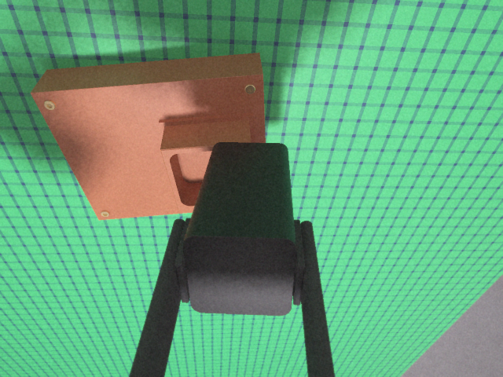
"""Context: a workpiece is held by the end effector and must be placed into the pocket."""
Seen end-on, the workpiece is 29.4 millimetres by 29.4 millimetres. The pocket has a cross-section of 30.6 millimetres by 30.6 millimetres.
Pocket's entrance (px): [211, 179]
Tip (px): [250, 175]
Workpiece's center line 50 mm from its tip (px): [241, 261]
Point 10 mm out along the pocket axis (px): [211, 196]
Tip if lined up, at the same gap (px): [211, 187]
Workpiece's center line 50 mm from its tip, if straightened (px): [259, 285]
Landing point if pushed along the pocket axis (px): [249, 168]
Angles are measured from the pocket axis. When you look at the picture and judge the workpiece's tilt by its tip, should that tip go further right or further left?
The tip should go further left.
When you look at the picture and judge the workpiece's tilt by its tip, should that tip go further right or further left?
The tip should go further left.
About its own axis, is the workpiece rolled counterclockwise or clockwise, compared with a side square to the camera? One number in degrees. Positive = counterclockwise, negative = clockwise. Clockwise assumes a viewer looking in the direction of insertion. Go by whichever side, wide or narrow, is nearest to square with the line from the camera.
+5
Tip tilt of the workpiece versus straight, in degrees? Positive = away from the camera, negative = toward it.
+13°
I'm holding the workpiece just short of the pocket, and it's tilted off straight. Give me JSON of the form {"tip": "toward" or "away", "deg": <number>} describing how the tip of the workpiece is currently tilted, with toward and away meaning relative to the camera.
{"tip": "away", "deg": 13}
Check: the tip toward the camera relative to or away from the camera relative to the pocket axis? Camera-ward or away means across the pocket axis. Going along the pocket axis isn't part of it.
Toward
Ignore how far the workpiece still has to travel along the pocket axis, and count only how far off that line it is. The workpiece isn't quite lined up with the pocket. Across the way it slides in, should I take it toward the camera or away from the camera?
away
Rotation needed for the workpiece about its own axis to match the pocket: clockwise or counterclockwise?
Counterclockwise
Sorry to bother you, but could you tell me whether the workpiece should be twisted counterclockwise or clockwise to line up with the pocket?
Counterclockwise
